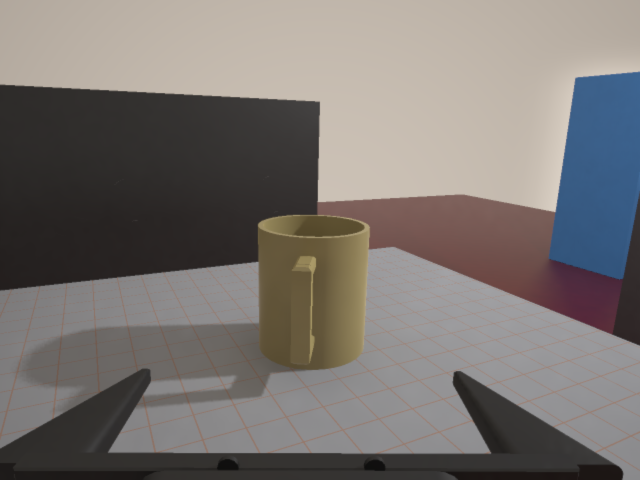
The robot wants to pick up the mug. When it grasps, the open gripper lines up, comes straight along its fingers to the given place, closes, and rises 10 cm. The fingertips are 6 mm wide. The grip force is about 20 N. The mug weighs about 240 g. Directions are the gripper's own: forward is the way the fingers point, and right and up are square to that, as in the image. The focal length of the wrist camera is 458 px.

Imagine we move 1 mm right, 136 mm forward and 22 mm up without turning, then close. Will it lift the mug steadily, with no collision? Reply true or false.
false
